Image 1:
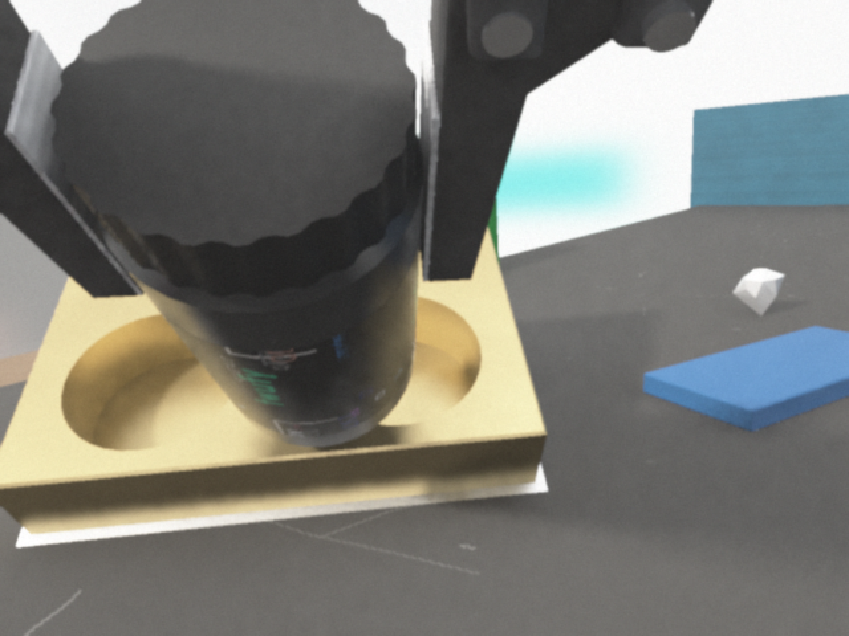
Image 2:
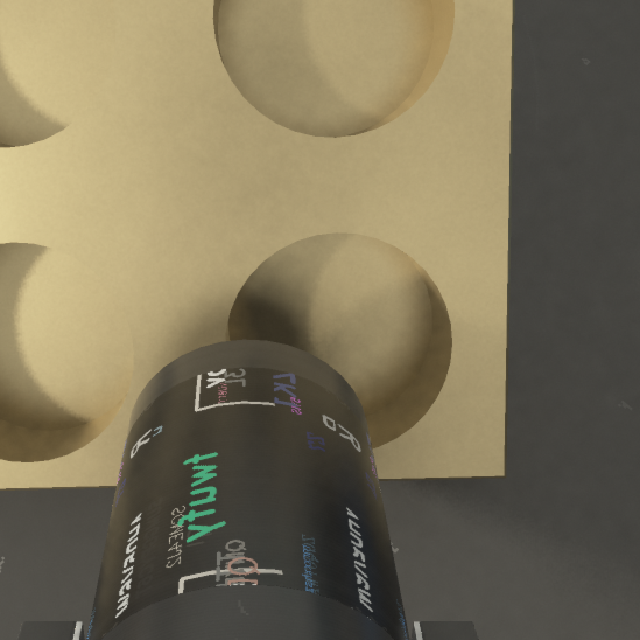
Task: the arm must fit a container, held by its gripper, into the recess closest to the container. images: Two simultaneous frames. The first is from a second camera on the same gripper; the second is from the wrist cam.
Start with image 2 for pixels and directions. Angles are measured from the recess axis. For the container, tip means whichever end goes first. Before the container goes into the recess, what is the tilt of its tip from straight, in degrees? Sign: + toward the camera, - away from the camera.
+18°

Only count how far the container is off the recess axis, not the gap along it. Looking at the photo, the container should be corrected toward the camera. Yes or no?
Yes

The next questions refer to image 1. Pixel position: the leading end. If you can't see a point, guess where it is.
(320, 356)

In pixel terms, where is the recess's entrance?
(396, 354)

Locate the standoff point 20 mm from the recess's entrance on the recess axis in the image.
(394, 303)

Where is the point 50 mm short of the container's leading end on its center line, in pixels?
(286, 248)

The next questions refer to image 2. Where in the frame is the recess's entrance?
(338, 346)

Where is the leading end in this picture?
(247, 435)

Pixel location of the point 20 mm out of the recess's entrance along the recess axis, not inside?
(347, 370)

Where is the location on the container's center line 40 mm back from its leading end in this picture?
(247, 598)

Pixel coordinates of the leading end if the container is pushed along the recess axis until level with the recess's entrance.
(248, 409)

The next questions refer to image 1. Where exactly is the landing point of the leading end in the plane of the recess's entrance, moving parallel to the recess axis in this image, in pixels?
(328, 398)

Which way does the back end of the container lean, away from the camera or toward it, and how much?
Toward the camera, 18 degrees.
